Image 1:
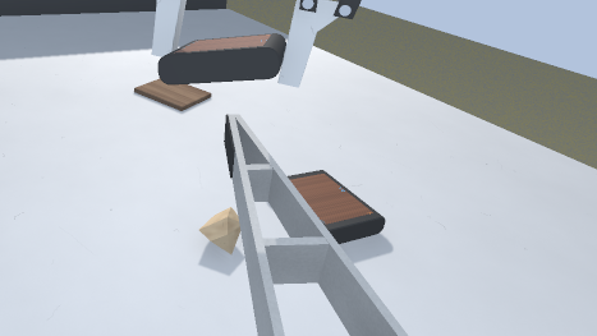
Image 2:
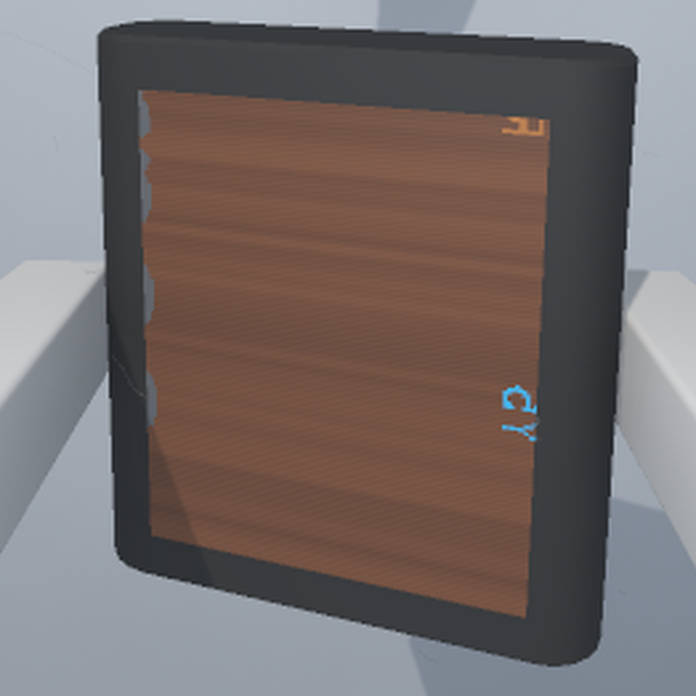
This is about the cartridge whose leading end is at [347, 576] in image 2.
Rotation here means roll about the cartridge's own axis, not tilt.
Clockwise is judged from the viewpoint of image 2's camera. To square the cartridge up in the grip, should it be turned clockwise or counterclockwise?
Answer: Counterclockwise
